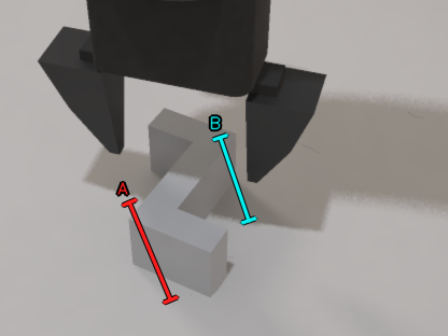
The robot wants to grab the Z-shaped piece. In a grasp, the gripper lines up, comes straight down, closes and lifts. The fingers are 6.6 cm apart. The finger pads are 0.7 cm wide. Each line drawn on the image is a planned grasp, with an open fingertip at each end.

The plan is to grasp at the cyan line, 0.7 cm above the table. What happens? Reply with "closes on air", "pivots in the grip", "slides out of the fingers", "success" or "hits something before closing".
slides out of the fingers
